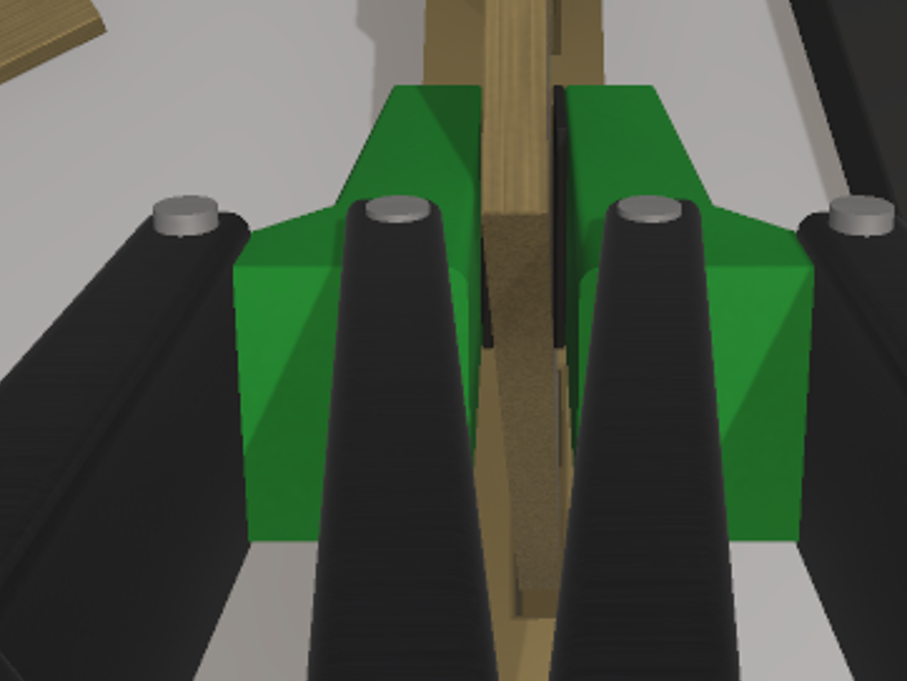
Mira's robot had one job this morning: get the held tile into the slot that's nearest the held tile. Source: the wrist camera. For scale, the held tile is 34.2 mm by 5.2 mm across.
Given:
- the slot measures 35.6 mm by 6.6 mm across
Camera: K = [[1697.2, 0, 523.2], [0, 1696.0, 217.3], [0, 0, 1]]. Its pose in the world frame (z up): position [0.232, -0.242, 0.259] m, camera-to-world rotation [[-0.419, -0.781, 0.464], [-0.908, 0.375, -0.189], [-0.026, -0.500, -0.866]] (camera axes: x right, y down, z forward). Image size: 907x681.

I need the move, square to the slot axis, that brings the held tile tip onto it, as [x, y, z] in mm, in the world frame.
[0.6, 0.0, 0.0]
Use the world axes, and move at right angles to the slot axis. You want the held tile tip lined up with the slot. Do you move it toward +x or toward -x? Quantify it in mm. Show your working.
Move to the right ≈ -0.2 mm, along [-0.38, -0.92, 0.00]
Move further from the camera ≈ 0.5 mm, along [0.92, -0.38, 0.00]
x: -0.2 × -0.38 + 0.5 × 0.92 = 0.5 mm
Answer: 0.5 mm +x
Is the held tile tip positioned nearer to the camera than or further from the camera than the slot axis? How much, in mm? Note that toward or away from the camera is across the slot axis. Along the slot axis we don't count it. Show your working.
Tip at [539, 463], slot at [538, 486]
Gap along the axis ≈ 9.8 mm
Pushed straight in, it lands at [540, 489]
Its miss has a component of 3.7 px nearer to the camera
Scale that way ≈ 6.91 px/mm
Offset = 3.7 / 6.91 = 0.5 mm
Answer: 0.5 mm nearer
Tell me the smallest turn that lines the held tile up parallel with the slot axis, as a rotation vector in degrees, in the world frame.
[0, 0, 0]
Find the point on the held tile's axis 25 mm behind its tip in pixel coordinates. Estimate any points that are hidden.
[534, 384]
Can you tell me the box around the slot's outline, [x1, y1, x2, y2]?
[514, 367, 564, 614]
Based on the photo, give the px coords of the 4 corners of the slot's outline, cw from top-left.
[515, 368], [561, 367], [564, 613], [514, 614]
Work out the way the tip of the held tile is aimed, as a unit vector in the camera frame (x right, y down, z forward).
[0.03, 0.50, 0.87]
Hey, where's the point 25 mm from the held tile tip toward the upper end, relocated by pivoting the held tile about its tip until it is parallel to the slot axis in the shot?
[535, 384]
